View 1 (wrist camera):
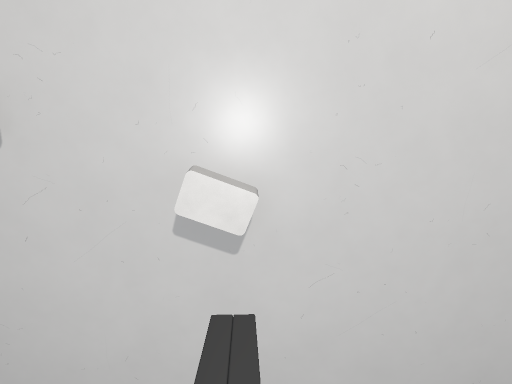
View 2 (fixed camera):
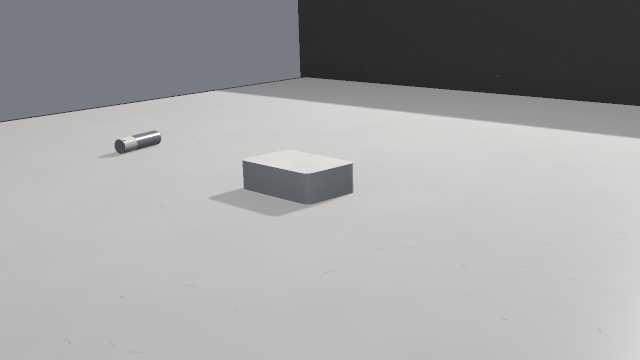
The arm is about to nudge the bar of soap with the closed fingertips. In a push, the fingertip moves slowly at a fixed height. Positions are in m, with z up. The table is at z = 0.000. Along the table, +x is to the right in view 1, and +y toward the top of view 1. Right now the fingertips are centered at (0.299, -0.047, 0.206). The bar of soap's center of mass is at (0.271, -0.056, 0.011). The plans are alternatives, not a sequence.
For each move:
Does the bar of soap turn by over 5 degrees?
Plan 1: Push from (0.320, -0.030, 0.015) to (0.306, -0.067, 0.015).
Yes.
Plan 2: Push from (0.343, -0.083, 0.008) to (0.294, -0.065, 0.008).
No.
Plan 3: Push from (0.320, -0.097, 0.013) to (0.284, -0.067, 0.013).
No.
